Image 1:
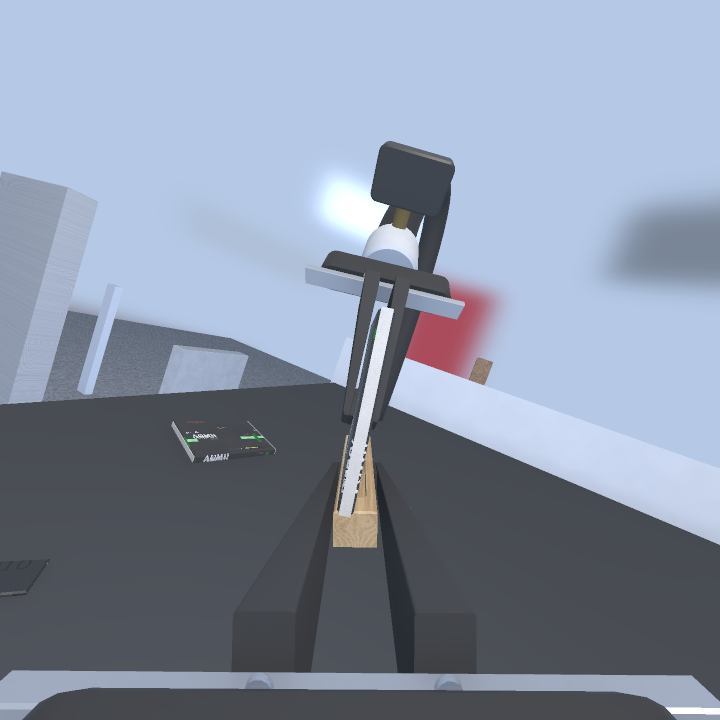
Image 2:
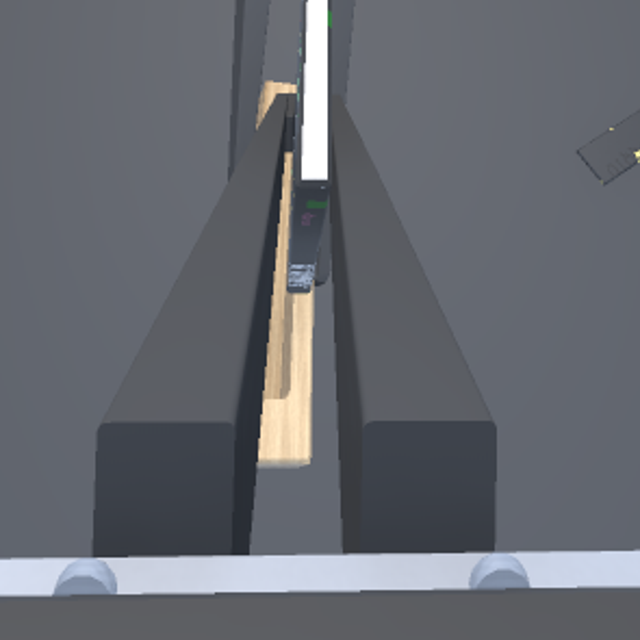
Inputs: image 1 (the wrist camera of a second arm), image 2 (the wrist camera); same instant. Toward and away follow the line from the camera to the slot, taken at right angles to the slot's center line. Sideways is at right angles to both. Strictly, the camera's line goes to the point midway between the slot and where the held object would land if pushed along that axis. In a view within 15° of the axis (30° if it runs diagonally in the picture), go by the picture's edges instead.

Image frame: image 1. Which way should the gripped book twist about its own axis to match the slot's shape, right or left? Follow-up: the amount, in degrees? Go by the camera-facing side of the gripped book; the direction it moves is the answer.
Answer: 0 degrees

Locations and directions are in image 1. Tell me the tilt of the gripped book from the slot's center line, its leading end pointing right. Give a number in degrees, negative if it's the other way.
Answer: -11

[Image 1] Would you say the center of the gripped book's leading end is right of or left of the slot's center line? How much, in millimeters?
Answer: 5.5 mm left

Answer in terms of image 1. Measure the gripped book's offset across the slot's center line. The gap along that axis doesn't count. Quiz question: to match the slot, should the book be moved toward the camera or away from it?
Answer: Away from it

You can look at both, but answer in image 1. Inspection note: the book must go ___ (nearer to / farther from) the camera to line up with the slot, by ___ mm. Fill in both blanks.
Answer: Farther from, 20.8 mm

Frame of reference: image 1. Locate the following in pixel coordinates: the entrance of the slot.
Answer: [358, 462]

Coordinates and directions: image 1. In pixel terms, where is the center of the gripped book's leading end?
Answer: [348, 472]

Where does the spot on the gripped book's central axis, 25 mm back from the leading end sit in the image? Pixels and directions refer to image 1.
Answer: [357, 428]

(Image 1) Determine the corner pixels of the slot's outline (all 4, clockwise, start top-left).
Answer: [353, 440], [364, 440], [366, 497], [348, 497]

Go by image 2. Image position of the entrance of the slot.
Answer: [282, 232]

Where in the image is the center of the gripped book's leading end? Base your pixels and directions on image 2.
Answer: [303, 159]

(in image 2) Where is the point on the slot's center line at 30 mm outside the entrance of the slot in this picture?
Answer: [304, 197]

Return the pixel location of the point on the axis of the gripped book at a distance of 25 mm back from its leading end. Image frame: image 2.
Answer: [306, 126]

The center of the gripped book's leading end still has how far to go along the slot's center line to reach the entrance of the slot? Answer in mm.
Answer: 3.5 mm

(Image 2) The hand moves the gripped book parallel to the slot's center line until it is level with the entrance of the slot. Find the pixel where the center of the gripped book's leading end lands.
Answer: [300, 163]

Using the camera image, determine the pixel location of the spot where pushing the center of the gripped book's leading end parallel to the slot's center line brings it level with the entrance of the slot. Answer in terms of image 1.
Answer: [348, 479]
